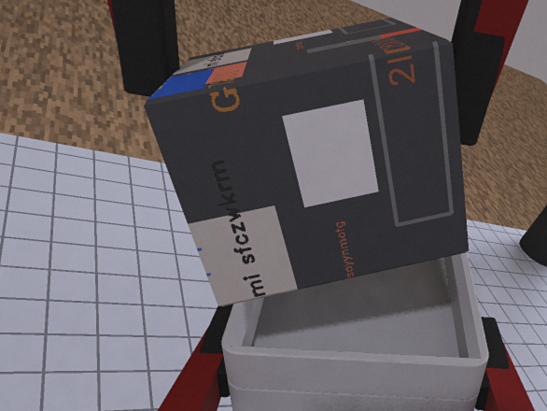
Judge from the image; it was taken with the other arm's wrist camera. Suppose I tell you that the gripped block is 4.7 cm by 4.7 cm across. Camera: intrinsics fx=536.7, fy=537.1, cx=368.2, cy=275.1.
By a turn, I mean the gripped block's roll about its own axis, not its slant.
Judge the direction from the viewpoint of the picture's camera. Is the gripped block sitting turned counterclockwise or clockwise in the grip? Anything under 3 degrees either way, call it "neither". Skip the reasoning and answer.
counterclockwise
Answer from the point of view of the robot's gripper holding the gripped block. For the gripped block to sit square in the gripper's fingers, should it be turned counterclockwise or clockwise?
clockwise
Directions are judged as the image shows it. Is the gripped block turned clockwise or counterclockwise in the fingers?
counterclockwise
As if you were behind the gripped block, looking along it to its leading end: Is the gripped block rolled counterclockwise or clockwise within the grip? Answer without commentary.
counterclockwise
